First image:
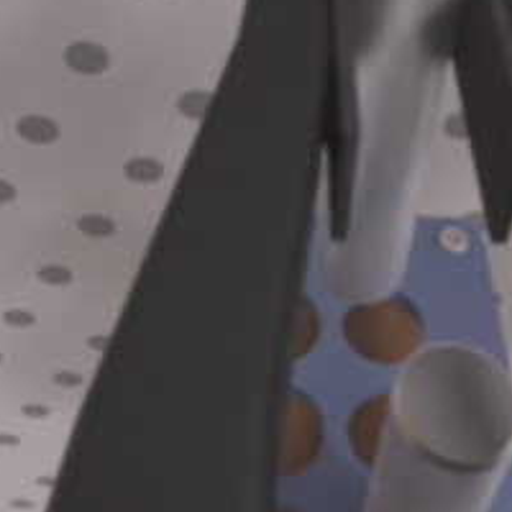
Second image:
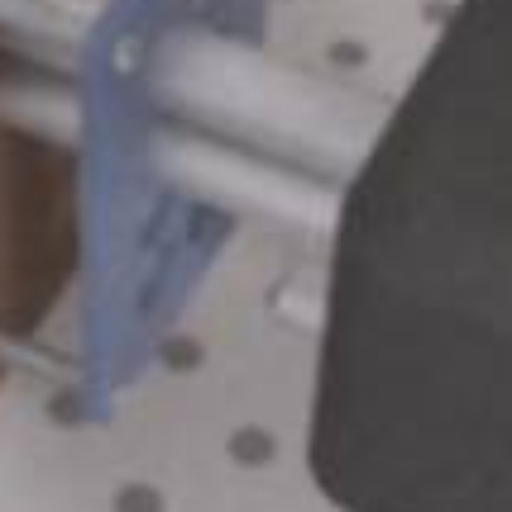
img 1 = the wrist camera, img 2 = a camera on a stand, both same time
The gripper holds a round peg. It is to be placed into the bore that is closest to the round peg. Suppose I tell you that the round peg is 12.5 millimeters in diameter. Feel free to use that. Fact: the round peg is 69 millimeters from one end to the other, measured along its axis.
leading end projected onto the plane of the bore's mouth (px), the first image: (349, 334)
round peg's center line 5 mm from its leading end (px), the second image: (315, 303)
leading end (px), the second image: (285, 290)
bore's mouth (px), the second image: (157, 276)
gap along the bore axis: 19 mm
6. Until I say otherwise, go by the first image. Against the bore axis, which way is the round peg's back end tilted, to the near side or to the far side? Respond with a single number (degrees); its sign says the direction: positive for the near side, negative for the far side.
0
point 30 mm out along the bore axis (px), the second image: (338, 350)
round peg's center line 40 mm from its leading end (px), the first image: (390, 62)
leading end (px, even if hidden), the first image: (359, 266)
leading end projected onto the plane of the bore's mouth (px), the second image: (173, 245)
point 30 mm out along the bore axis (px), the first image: (405, 208)
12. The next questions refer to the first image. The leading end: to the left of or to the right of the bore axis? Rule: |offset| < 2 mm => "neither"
left
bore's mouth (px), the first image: (382, 324)
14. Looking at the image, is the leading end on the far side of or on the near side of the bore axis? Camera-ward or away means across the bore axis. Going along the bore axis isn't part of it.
near side
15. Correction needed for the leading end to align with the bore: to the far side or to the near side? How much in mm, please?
far side, 3 mm
